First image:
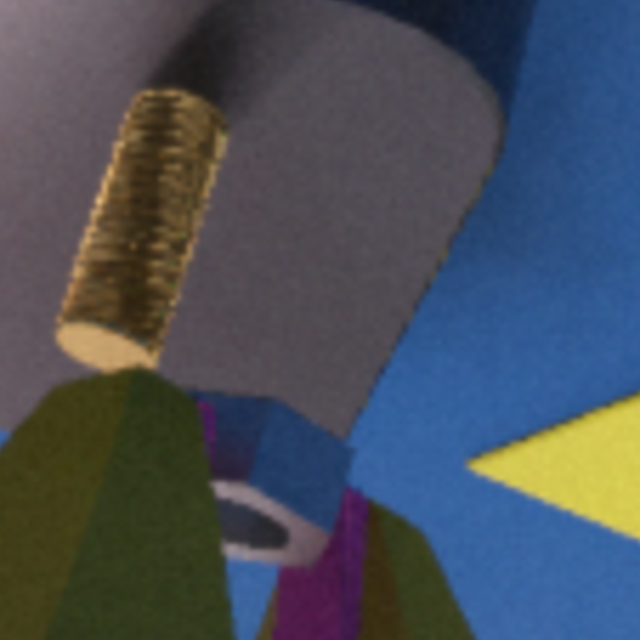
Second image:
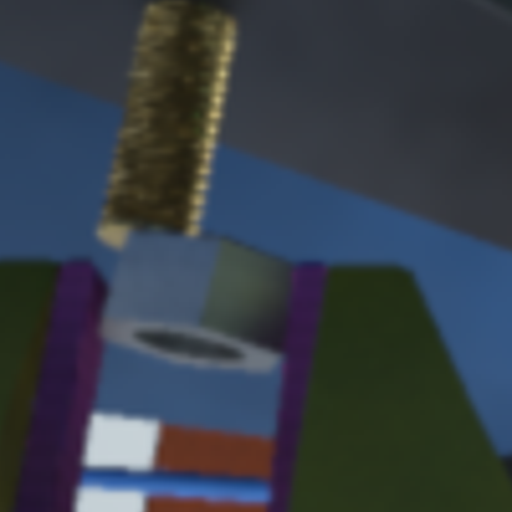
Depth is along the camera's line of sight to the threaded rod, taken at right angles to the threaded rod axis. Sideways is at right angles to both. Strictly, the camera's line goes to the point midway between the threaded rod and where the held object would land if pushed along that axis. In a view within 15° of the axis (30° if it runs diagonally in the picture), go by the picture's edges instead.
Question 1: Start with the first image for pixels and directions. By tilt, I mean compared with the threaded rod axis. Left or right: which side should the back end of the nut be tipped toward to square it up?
Right
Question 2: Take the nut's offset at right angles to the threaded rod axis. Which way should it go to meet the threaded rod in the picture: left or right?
Left
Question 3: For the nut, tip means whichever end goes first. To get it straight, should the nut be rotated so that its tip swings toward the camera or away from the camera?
Toward the camera
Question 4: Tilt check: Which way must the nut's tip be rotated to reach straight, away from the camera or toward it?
The tip must be rotated 3° toward the camera.
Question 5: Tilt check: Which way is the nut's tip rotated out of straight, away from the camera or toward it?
The tip is rotated 3° away from the camera.
